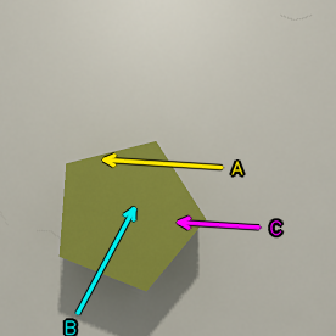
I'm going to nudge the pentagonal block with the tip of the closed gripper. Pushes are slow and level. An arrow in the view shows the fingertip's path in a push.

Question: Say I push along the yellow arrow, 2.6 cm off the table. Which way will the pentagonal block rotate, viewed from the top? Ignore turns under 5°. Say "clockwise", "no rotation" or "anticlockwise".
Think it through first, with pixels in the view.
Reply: The push goes from (221, 167) to (104, 159).
In the view, it goes mostly left.
The center of mass is at (127, 217).
The push's line passes above the center of mass.
Pushing left, above the center of mass, turns it counterclockwise.
Answer: anticlockwise
